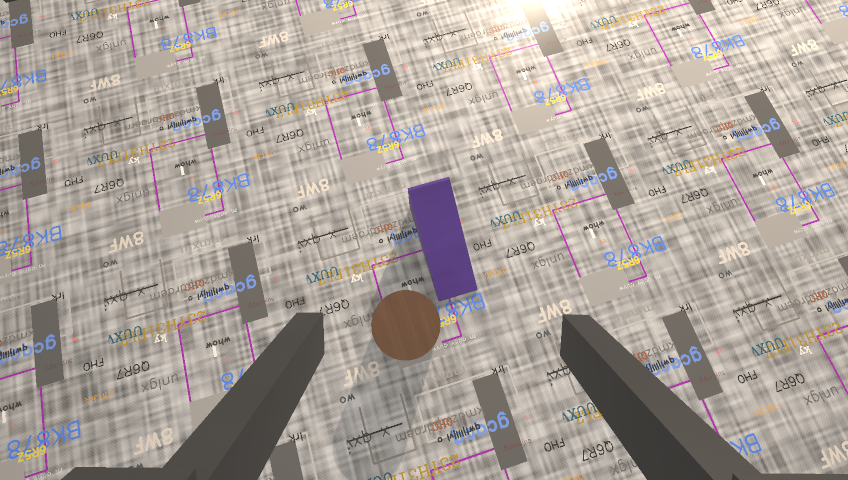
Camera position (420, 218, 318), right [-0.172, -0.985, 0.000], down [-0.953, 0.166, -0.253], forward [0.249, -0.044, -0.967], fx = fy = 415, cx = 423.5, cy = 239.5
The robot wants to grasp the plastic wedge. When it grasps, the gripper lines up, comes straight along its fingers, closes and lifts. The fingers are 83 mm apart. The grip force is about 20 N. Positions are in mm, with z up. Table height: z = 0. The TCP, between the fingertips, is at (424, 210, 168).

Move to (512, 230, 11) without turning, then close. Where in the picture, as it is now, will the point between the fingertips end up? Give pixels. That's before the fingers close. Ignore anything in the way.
(387, 229)

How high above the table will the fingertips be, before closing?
11 mm

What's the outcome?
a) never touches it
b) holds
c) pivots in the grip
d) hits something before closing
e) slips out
d
